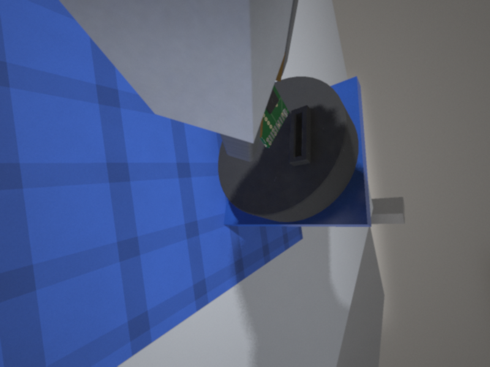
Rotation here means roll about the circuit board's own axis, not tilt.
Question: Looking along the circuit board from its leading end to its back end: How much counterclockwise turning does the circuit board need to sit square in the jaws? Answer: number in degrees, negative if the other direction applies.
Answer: 0
